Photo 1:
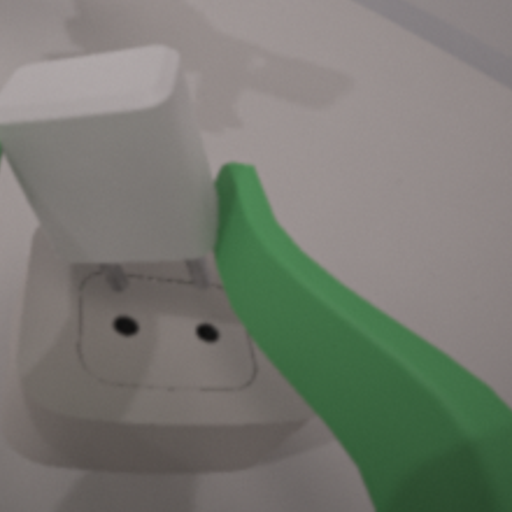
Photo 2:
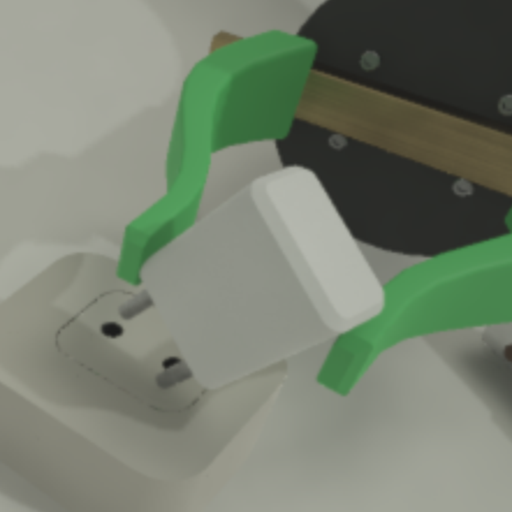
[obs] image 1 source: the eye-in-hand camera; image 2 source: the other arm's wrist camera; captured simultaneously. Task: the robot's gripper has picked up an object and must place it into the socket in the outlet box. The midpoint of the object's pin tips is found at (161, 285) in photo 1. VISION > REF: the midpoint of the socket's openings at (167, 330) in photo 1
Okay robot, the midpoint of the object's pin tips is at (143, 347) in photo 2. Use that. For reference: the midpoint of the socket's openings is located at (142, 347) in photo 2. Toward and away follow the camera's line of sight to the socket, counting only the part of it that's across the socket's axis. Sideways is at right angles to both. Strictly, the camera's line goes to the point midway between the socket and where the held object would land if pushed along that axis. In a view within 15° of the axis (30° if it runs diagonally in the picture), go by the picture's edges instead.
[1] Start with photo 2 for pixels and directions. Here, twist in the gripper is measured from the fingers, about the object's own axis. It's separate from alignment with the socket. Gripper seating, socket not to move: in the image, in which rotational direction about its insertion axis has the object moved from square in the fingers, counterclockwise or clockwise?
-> Clockwise
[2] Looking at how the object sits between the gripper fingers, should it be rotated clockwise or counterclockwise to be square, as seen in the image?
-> Counterclockwise
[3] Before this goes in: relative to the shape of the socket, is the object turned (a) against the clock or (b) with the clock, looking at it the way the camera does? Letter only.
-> b
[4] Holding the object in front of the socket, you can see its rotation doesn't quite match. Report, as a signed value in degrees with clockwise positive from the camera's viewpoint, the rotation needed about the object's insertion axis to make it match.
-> -13.9 degrees
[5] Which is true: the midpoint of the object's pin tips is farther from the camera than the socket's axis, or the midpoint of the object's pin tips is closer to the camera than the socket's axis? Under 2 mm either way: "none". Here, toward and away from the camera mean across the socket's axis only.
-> closer
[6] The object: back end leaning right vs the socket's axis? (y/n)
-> yes
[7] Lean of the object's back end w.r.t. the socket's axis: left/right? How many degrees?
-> 28.5° right
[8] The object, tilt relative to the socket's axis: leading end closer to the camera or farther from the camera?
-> farther
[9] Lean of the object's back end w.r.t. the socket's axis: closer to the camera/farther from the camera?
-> closer
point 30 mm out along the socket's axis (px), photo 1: (217, 243)
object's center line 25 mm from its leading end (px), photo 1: (129, 209)
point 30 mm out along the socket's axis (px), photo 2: (165, 255)
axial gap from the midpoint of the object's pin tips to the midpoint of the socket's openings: 0.76 cm
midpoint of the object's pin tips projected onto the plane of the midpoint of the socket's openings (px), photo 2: (137, 368)
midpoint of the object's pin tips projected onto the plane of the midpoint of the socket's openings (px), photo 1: (150, 304)
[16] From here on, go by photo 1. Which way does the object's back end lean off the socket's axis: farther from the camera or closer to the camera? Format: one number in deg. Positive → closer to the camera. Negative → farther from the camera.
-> +15.4
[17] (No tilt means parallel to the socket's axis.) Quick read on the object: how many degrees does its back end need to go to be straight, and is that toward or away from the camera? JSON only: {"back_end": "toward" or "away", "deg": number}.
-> {"back_end": "away", "deg": 15.4}
